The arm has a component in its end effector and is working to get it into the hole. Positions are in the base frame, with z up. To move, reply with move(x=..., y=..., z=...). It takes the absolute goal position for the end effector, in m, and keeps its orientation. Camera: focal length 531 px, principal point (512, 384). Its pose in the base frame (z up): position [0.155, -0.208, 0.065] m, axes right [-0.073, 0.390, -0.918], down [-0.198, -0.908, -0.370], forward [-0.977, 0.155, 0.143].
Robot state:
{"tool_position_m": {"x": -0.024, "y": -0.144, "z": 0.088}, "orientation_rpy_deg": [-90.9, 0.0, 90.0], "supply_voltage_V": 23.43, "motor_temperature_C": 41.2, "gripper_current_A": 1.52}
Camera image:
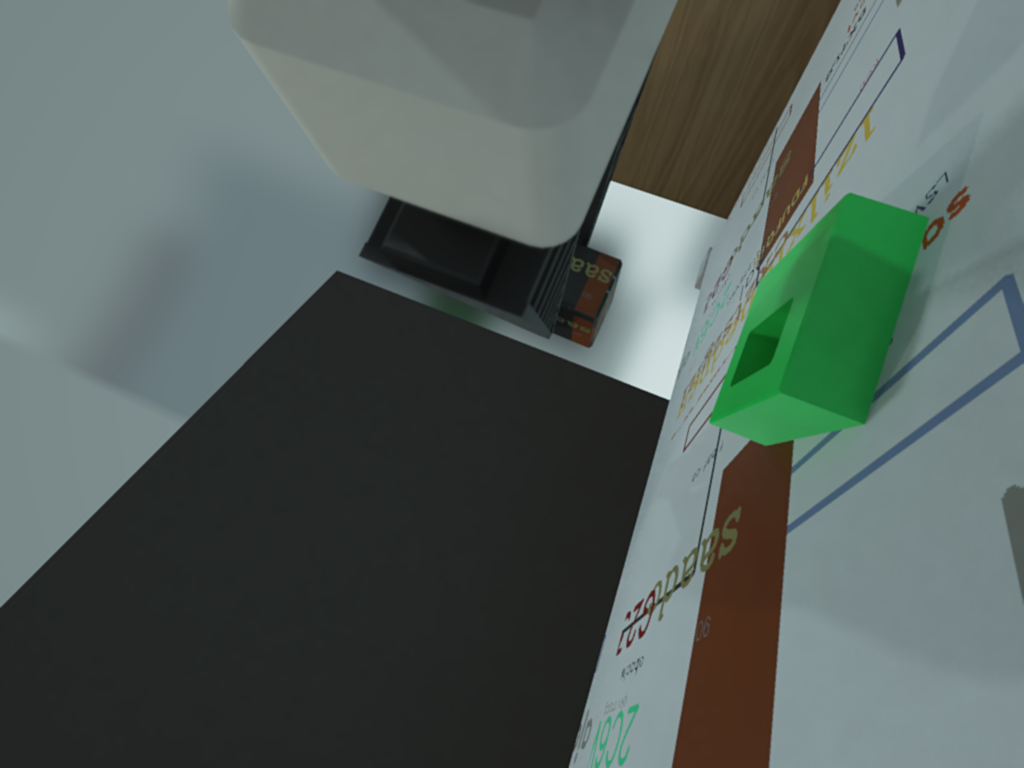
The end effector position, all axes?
{"x": -0.024, "y": -0.144, "z": 0.088}
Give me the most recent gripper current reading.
1.52 A
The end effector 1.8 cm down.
move(x=-0.024, y=-0.144, z=0.070)
